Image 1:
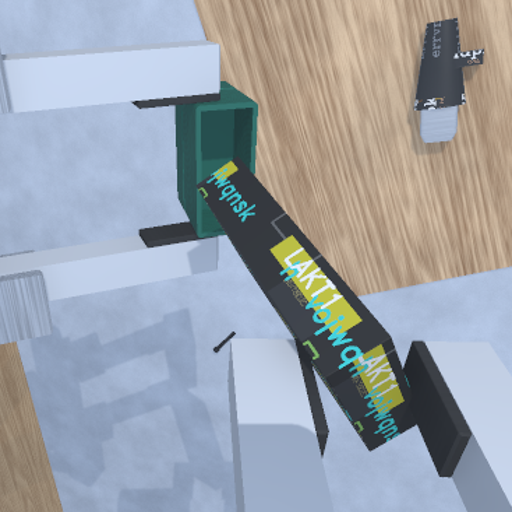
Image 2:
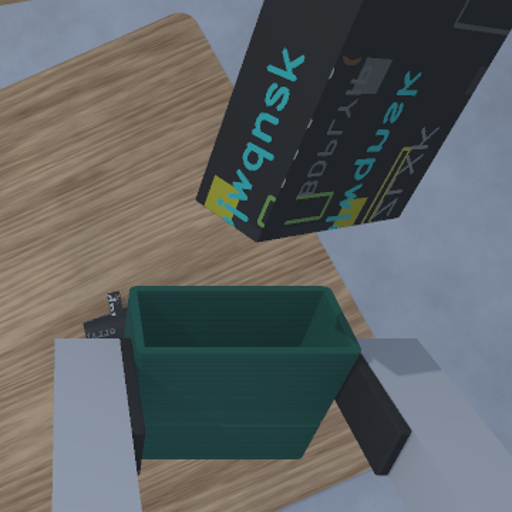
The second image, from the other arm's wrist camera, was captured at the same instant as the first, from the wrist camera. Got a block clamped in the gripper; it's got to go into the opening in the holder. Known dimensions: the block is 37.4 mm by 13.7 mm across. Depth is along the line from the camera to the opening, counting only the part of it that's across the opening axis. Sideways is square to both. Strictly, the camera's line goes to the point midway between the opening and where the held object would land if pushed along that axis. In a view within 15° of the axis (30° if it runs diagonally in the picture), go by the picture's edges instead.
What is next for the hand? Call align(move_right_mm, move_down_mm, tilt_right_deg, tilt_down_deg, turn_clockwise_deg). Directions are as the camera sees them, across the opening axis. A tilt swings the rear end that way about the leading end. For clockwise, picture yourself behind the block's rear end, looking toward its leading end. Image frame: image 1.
align(1.6, -4.3, -7, -10, 30)
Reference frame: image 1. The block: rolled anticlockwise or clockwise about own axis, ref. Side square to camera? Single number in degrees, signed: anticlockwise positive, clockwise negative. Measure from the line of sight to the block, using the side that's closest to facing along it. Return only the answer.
-5
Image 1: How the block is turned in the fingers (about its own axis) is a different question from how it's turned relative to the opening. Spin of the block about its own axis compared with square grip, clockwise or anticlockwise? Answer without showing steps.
anticlockwise
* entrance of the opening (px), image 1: (226, 173)
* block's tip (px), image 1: (242, 216)
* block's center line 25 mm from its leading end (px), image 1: (279, 266)
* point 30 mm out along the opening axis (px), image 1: (252, 206)
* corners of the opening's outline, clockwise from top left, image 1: (201, 111), (253, 107), (247, 228), (201, 233)
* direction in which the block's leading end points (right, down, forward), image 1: [-0.31, -0.67, 0.68]
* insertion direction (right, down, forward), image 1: [-0.19, -0.55, 0.81]
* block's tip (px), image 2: (302, 210)
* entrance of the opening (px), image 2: (239, 317)
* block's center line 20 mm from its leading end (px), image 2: (361, 86)
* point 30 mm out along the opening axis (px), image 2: (279, 186)
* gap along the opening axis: 26.6 mm
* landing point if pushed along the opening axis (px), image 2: (262, 323)
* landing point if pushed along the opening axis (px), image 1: (220, 187)
